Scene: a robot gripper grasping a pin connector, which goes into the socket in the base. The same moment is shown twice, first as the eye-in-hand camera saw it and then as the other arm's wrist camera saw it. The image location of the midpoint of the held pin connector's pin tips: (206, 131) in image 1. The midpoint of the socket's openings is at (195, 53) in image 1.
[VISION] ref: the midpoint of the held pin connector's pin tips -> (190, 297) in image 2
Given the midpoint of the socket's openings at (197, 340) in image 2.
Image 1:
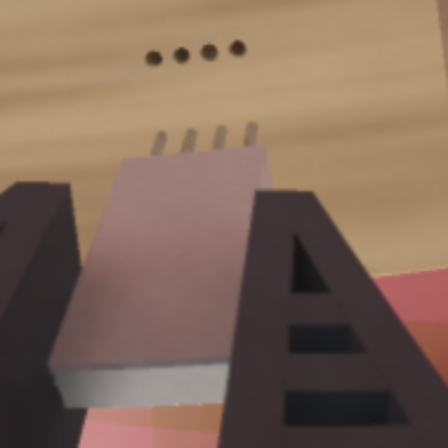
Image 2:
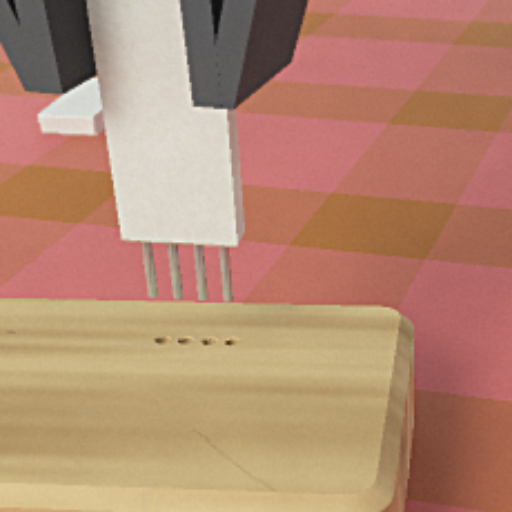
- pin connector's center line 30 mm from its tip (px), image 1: (150, 376)
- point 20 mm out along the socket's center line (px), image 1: (154, 177)
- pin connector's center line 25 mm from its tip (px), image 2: (160, 26)
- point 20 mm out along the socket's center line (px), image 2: (169, 153)
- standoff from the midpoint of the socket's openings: 7.0 mm
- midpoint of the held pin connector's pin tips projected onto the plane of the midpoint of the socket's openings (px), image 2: (200, 359)
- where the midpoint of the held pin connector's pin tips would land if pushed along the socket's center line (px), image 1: (217, 92)
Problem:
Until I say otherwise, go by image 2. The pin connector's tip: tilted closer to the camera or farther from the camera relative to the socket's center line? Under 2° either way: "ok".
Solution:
ok
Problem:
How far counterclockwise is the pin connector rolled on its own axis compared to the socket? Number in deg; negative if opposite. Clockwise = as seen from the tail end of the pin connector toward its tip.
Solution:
-0.8
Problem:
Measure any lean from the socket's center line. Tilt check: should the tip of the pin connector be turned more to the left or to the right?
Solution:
right
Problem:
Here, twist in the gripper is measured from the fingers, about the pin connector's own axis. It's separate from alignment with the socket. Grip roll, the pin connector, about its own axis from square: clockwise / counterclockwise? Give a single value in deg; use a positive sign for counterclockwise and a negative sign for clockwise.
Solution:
8.0
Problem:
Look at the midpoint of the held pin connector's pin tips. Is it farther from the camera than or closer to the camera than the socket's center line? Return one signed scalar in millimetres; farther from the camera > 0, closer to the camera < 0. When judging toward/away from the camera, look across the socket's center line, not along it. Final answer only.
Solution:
-4.1
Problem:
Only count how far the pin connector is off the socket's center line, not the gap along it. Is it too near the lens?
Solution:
Yes
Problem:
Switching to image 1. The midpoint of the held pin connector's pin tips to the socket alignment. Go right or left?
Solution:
left
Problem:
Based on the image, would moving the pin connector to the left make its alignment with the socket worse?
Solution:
No
